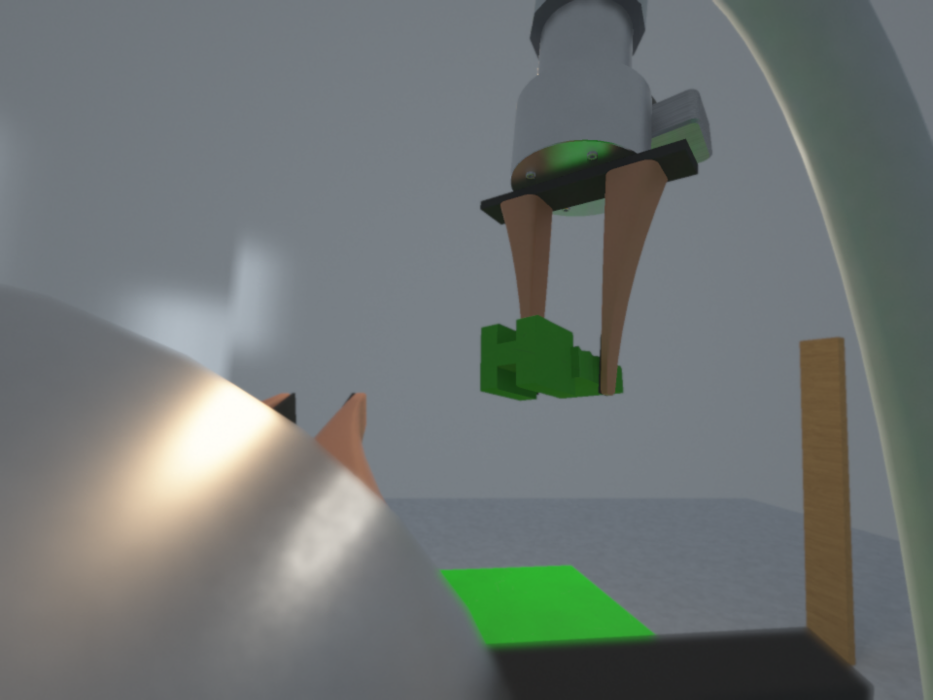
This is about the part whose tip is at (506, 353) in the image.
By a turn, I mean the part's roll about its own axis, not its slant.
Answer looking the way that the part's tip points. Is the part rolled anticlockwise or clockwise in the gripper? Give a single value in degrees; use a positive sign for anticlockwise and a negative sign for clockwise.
-6
